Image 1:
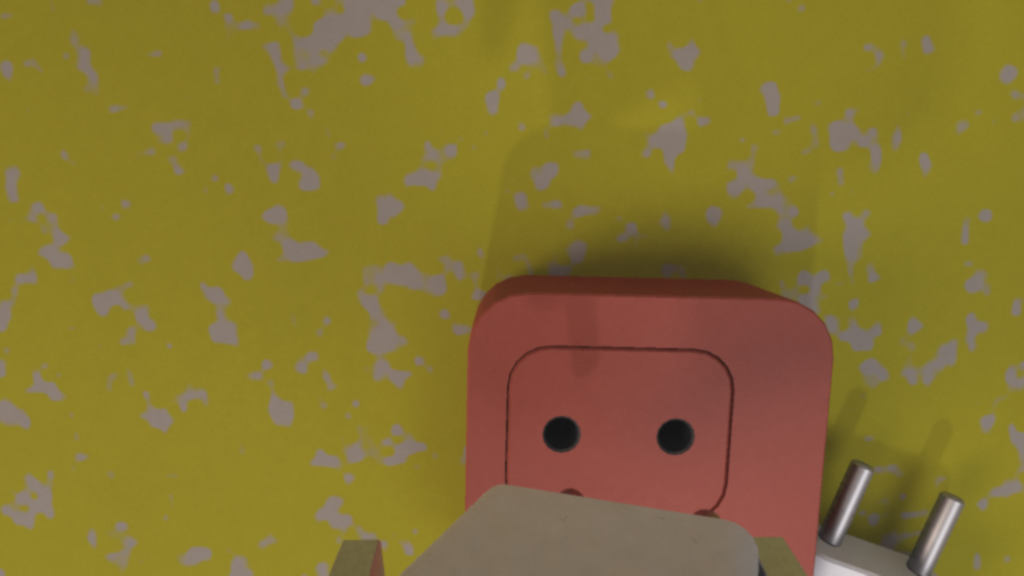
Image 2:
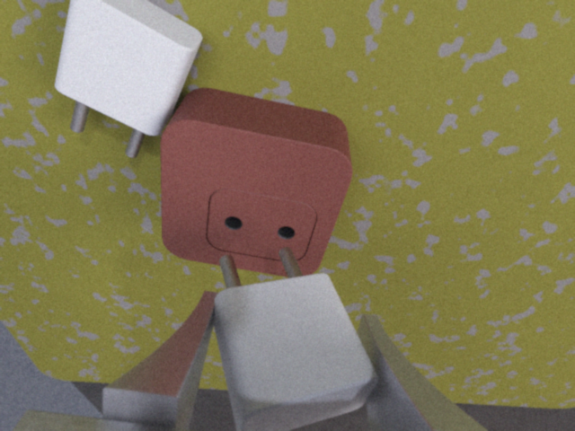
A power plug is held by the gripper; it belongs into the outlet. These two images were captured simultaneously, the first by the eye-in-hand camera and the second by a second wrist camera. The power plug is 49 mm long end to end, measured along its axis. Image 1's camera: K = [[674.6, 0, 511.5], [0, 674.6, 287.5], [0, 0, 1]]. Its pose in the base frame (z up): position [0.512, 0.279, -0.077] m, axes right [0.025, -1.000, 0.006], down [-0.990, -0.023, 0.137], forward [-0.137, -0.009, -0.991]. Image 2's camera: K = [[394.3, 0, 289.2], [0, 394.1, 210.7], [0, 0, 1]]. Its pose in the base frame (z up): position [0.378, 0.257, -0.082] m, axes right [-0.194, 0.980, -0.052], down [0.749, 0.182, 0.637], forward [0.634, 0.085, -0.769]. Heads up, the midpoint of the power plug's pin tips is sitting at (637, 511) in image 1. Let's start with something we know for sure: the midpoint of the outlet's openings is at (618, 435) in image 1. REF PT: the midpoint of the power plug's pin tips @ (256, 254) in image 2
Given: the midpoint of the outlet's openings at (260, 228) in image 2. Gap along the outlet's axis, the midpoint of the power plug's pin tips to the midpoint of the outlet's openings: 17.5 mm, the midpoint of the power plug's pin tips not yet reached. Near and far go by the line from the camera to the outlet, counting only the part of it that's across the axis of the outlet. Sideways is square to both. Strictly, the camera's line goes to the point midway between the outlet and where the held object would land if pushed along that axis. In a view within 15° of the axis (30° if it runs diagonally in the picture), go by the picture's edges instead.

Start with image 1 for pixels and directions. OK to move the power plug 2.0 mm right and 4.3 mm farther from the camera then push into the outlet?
Not yet. That move goes the wrong way. Swing the power plug's back end 20° right and 10° farther from the camera, pivoting on its leading end. Move the power plug 2.0 mm right and 4.3 mm closer to the camera. Then slide it straight in.
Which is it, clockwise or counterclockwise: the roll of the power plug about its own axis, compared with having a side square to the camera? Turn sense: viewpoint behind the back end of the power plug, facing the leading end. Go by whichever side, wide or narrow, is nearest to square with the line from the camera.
Counterclockwise
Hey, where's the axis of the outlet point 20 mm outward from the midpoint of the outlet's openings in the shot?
(642, 487)
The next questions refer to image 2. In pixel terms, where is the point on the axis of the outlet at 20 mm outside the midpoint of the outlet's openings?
(253, 270)
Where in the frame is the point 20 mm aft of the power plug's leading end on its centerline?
(274, 307)
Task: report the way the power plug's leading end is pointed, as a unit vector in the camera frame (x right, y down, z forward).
[-0.32, -0.67, 0.67]
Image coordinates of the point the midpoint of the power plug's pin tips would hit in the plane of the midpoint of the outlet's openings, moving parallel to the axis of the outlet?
(261, 218)
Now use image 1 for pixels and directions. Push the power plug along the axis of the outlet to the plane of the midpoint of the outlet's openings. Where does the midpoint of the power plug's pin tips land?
(617, 463)
